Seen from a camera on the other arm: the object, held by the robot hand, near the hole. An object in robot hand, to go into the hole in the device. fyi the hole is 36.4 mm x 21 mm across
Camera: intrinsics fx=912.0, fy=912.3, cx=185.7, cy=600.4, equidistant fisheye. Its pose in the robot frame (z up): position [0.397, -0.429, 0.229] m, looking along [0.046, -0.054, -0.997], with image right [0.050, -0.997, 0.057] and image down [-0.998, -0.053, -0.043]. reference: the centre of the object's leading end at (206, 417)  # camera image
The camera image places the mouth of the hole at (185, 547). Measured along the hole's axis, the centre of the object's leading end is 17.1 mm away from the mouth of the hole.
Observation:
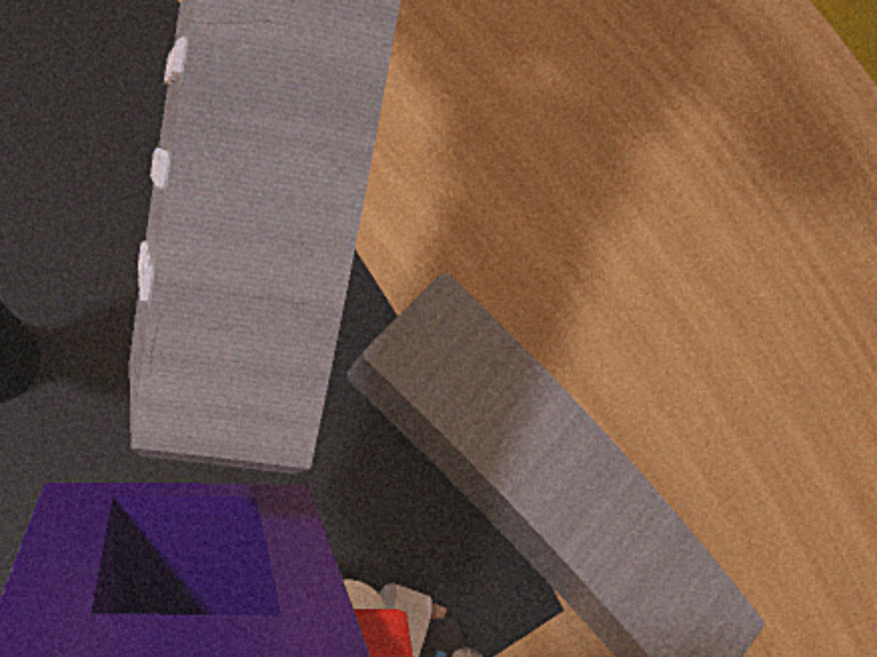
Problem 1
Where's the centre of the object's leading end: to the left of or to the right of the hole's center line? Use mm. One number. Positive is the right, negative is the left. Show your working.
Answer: Leading end at (206, 417), hole at (185, 547)
Gap along the axis ≈ 17.1 mm
Pushed straight in, it lands at (203, 547)
Its miss has a component of 17.7 px to the right
Scale that way ≈ 7.83 px/mm
Offset = 17.7 / 7.83 = 2.3 mm
So: +2.3
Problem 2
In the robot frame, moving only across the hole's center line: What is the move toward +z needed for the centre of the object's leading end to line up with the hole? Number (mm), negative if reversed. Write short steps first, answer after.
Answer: Move to the right ≈ -2.3 mm, along [0.03, -1.00, 0.06]
Move away from the viewer ≈ 0.0 mm, along [0.50, -0.04, -0.87]
z: -2.3 × 0.06 + 0.0 × -0.87 = -0.1 mm
So: -0.1
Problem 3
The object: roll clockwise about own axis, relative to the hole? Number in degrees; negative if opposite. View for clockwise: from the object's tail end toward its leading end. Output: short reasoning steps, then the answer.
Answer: Across its leading end, its midline runs from (139, 410) to (272, 426)
Matched to the hole, that would run from (139, 408) to (272, 427)
So it's rolled about 3° anticlockwise
So: -3
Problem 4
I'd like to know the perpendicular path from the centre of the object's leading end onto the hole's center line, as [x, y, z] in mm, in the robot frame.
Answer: [-0.1, 2.3, -0.1]
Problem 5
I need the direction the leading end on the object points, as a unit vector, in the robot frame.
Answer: [-0.85, 0.07, -0.53]
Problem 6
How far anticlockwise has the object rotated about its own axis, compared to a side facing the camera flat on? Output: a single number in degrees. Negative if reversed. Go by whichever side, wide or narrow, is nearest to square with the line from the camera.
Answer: +8
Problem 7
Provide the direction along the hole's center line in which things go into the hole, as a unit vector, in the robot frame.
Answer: [-0.87, -0.06, -0.50]
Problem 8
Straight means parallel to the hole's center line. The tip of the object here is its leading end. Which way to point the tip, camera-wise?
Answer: Toward the camera.
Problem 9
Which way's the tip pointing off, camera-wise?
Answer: Away from the camera.
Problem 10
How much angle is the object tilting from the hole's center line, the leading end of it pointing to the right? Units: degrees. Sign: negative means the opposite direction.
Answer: -7
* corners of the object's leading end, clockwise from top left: (137, 374), (255, 389), (294, 474), (141, 456)
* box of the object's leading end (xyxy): [137, 374, 294, 474]
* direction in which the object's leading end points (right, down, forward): [-0.14, 0.86, 0.48]
